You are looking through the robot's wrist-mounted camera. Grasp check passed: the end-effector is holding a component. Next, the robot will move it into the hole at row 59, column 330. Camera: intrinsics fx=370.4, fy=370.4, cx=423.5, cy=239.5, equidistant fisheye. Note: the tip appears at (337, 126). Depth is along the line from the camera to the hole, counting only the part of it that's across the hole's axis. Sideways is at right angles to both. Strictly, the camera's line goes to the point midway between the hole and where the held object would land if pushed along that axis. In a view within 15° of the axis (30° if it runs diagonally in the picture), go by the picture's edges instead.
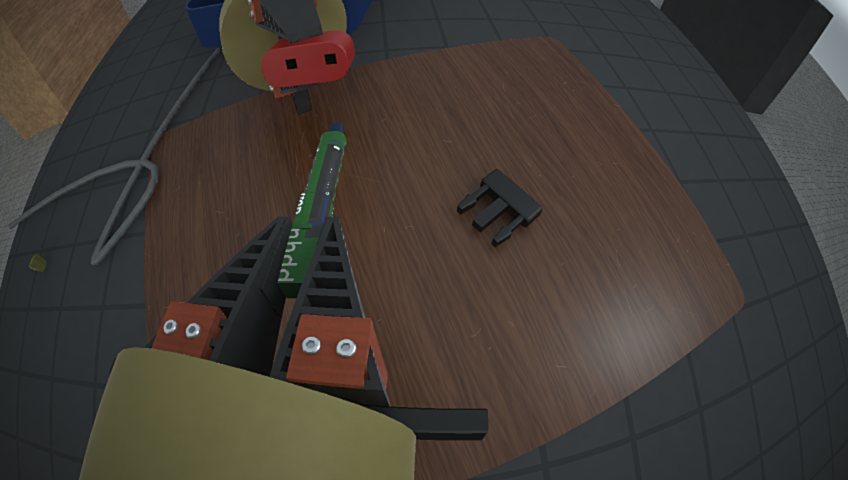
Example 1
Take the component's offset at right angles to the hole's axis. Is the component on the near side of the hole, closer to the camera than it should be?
No
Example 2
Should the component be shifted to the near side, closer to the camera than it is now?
Yes
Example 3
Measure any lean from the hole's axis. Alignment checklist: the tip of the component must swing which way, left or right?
right
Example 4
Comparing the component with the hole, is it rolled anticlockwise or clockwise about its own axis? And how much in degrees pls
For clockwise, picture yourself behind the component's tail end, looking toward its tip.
clockwise, 1°
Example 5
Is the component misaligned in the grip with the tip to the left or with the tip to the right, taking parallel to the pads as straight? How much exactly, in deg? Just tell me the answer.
left, 4°
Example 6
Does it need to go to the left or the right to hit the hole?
left
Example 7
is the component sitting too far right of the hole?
yes
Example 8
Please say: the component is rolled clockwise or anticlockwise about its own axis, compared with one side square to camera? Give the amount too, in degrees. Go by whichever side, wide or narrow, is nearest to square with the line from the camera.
anticlockwise, 23°
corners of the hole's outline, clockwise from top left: (324, 54), (335, 53), (337, 63), (325, 64)
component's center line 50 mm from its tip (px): (318, 197)
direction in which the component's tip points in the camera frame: [-0.03, -0.77, 0.64]
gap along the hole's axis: 0.3 mm
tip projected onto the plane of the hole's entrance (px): (337, 126)
